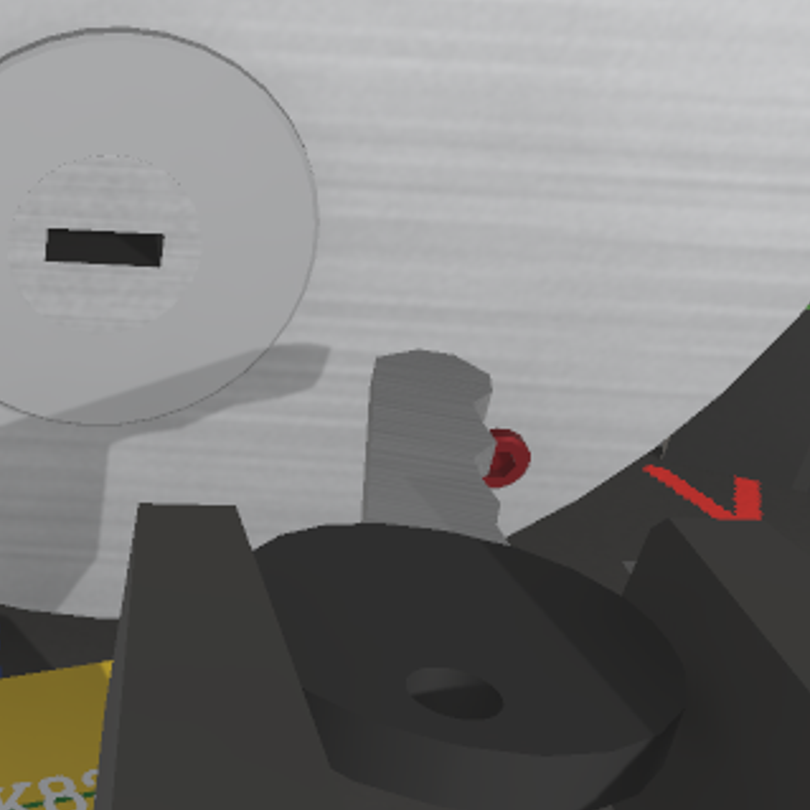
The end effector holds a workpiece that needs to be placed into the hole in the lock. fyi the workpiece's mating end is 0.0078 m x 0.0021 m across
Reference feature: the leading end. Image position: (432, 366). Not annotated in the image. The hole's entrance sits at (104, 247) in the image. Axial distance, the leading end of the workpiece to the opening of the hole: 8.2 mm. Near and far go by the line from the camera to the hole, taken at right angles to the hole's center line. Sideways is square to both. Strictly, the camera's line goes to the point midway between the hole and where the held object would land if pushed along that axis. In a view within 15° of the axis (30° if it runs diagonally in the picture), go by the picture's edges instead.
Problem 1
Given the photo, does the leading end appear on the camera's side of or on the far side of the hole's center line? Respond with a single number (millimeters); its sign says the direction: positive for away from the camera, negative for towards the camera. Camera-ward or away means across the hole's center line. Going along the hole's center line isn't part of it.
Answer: 12
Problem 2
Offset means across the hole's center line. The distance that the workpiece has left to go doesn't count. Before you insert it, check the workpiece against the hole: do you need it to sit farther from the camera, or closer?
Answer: Closer
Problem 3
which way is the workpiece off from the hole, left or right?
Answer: right
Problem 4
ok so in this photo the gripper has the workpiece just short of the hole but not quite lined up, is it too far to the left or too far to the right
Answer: too far to the right
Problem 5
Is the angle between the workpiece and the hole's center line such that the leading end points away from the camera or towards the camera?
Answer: Away
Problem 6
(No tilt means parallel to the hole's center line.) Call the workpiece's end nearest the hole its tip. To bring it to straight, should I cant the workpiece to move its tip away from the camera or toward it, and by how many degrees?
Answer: Tip toward the camera, 12°
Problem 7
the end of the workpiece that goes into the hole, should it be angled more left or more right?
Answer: left
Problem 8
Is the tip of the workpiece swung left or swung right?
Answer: It's swung right.
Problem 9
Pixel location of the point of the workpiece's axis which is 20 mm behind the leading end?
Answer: (437, 484)
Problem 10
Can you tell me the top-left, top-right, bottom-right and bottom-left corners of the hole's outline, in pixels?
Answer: (47, 227), (164, 234), (160, 267), (44, 261)
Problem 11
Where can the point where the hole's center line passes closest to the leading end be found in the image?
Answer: (108, 299)
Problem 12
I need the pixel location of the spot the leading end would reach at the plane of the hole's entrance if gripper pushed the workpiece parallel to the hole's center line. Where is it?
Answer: (408, 310)
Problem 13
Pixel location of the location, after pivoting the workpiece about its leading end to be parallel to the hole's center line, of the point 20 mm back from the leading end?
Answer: (505, 536)
